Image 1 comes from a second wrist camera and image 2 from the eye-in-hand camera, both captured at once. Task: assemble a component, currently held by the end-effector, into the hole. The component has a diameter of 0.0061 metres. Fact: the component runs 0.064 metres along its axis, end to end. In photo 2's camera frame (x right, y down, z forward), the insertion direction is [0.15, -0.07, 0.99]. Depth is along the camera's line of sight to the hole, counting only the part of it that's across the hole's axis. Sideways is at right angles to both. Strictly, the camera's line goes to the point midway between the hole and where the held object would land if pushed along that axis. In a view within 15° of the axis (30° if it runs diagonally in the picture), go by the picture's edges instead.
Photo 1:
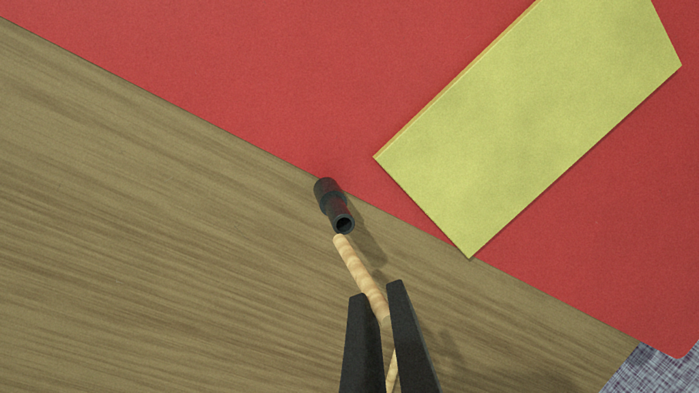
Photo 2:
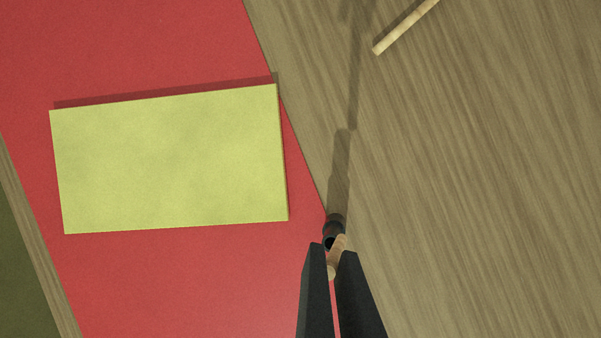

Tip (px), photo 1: x=339, y=239
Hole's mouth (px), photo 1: x=343, y=224
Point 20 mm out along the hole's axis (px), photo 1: x=353, y=243
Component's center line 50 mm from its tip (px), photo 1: x=375, y=299
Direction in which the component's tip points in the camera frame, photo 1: [-0.28, -0.33, 0.90]
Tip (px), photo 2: x=341, y=238
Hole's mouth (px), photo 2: x=331, y=243
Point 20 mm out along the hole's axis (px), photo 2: x=328, y=254
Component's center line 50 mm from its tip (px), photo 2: x=331, y=263
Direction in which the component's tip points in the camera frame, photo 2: [0.20, -0.01, 0.98]
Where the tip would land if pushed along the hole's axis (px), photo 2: x=341, y=237
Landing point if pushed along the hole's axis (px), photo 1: x=338, y=237

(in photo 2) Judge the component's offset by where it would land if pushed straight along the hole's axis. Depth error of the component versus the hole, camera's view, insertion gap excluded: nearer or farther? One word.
nearer

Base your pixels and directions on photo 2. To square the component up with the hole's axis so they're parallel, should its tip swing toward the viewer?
Yes

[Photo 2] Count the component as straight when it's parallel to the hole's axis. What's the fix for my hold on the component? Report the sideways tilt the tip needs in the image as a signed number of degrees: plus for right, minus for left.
-3°

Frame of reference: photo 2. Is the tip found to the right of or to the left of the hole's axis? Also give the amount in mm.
Right, 5.5 mm
